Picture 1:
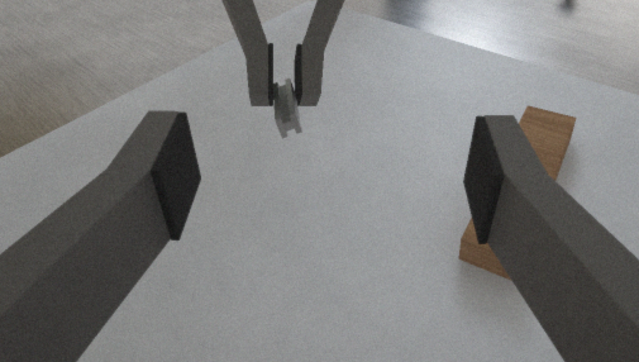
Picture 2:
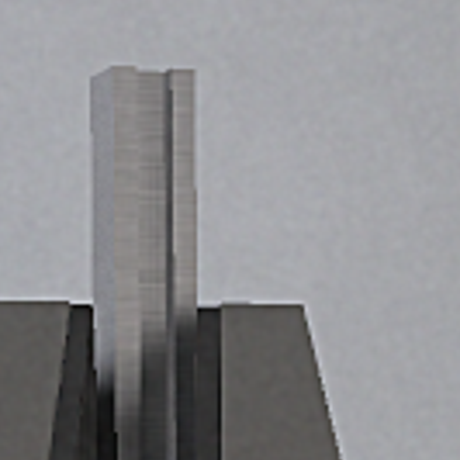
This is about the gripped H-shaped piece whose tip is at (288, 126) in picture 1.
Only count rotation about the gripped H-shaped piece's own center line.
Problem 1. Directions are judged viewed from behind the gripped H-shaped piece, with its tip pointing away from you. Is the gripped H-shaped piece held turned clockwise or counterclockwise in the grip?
clockwise

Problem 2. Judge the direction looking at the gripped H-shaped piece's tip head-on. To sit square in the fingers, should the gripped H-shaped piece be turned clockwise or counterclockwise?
clockwise

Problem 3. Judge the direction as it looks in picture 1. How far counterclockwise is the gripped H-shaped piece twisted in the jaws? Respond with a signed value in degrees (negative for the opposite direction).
+20
